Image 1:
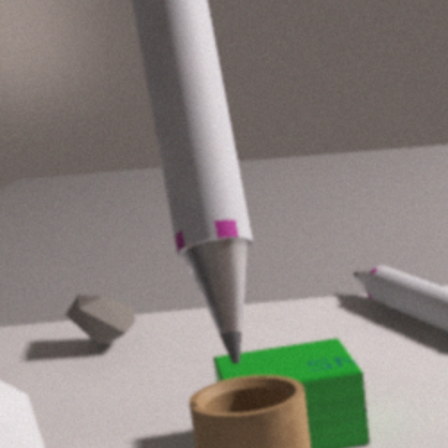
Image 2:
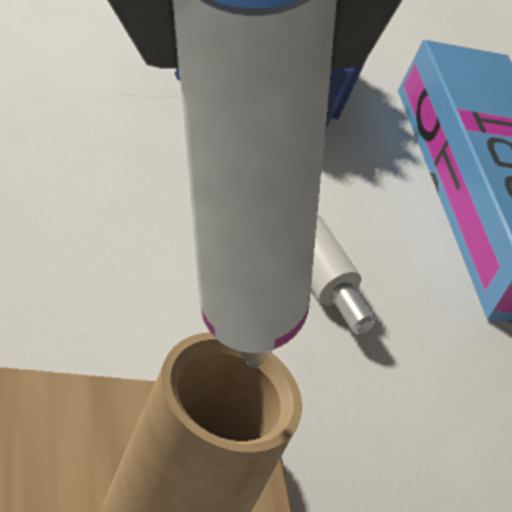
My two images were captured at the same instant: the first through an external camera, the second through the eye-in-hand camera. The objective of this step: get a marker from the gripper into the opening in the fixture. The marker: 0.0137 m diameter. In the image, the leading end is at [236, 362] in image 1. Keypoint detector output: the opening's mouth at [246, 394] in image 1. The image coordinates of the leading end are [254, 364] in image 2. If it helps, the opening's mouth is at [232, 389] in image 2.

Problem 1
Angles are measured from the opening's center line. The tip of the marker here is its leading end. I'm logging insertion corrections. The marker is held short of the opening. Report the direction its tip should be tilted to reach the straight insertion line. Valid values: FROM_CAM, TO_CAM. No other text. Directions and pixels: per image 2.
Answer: TO_CAM
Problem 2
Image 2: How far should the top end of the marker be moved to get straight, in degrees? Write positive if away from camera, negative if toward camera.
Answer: +26°
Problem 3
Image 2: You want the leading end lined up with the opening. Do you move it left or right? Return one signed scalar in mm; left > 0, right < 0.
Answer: 1.2
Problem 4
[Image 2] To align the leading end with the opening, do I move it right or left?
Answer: left
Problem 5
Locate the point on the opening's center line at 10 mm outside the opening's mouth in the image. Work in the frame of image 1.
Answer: [239, 342]
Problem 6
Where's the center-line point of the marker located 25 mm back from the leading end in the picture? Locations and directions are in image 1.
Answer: [211, 229]
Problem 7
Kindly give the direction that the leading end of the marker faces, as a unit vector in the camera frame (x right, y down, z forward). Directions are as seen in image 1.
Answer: [0.19, 0.97, -0.13]
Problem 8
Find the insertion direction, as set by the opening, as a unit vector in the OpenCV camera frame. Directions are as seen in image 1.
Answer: [0.10, 0.94, 0.33]
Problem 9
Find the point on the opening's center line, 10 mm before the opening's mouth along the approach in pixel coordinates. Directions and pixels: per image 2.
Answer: [255, 343]
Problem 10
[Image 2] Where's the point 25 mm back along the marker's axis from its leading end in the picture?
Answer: [254, 287]
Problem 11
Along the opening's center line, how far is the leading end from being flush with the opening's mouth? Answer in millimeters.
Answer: 6.4 mm
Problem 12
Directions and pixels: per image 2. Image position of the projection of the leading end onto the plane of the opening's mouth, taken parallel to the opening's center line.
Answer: [239, 393]
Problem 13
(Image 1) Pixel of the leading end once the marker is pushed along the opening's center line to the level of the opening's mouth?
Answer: [240, 396]
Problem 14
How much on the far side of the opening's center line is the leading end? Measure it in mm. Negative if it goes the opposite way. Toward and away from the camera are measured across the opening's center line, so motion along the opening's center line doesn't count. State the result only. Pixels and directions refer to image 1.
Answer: -0.5
